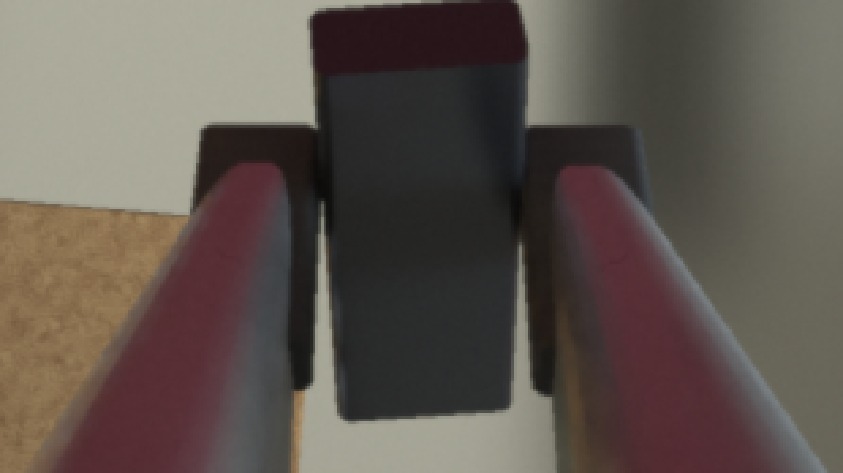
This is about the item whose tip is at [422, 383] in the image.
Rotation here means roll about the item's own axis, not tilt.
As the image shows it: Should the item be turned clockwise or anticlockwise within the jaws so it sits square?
Clockwise
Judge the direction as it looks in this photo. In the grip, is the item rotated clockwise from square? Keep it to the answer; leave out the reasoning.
No
